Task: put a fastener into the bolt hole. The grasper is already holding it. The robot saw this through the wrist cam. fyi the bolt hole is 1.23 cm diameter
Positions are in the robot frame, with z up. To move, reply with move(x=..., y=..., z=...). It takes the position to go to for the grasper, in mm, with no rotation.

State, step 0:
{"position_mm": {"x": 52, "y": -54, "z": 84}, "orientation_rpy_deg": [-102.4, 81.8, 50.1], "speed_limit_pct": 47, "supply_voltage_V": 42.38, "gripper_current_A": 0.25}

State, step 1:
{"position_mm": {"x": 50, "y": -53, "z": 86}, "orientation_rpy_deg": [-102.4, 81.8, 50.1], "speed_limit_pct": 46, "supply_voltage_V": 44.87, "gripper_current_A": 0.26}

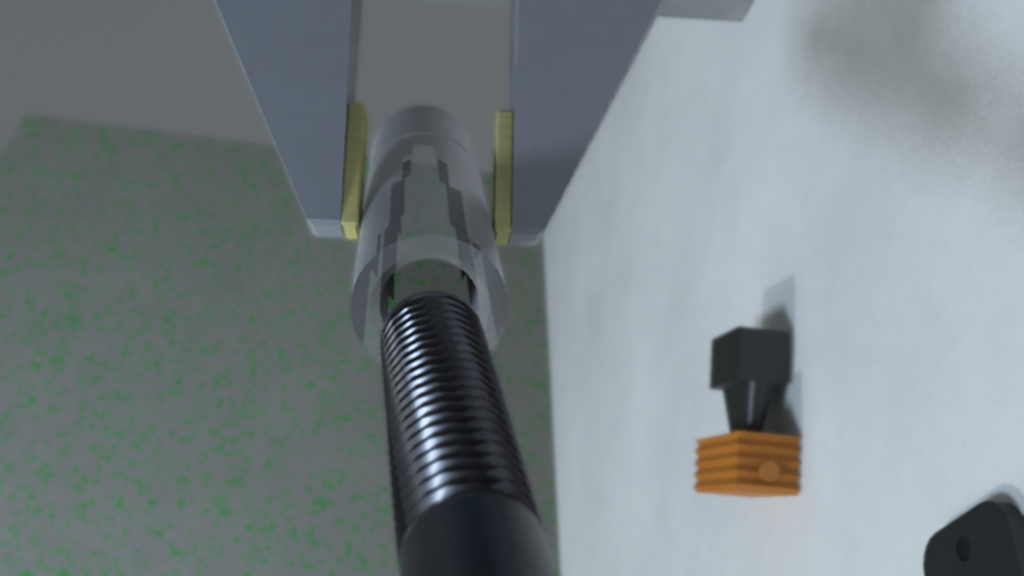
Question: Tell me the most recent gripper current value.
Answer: 0.26 A
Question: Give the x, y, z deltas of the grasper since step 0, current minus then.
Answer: {"x": -2, "y": 1, "z": 2}
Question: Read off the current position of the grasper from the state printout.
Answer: {"x": 50, "y": -53, "z": 86}
